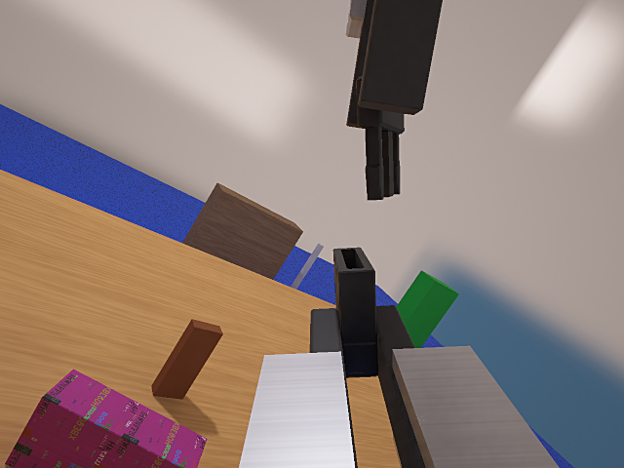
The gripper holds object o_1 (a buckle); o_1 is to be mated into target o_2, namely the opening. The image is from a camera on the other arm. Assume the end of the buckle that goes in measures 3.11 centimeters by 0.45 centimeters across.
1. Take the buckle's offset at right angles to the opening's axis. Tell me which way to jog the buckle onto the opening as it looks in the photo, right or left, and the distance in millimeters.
Left, 12.1 millimeters
